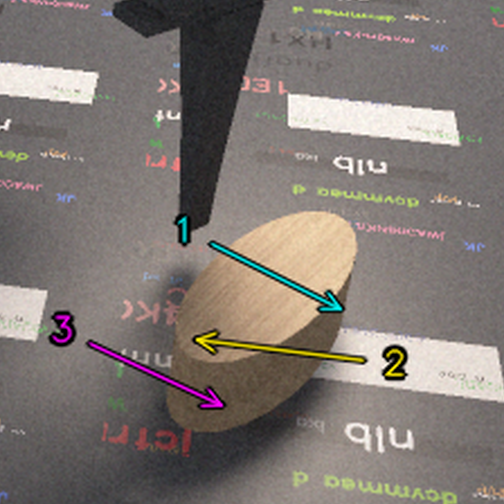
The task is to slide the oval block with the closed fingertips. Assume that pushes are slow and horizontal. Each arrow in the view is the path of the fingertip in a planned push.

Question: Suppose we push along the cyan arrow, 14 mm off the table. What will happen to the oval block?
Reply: It slides, and turns clockwise by about 40° (seen from above).
